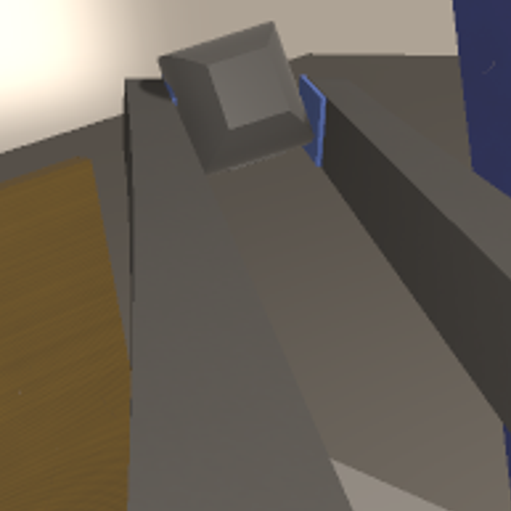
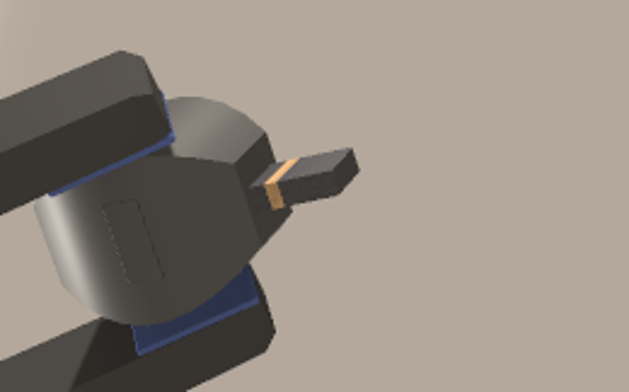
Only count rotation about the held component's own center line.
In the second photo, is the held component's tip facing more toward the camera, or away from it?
toward

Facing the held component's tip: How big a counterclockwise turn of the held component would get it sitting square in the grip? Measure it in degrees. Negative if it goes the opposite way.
18

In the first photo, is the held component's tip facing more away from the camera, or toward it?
away

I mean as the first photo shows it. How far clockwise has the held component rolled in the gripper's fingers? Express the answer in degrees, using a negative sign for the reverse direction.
-18

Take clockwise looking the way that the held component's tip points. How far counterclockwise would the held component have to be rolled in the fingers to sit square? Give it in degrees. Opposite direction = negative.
-18

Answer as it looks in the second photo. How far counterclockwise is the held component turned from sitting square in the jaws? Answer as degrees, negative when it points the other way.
-18
